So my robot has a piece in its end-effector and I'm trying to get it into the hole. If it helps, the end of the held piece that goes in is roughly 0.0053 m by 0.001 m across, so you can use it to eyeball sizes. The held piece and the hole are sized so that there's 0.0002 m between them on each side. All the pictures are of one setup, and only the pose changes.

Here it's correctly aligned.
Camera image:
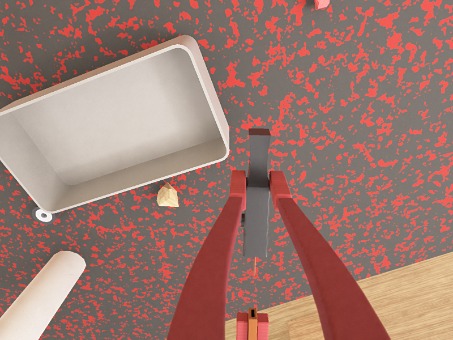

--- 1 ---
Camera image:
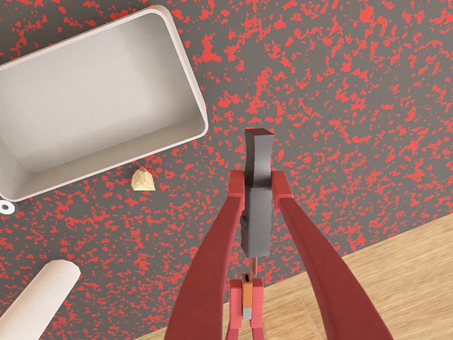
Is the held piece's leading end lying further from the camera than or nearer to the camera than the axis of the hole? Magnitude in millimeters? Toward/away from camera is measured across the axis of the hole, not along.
1 mm further
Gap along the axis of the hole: 3 mm
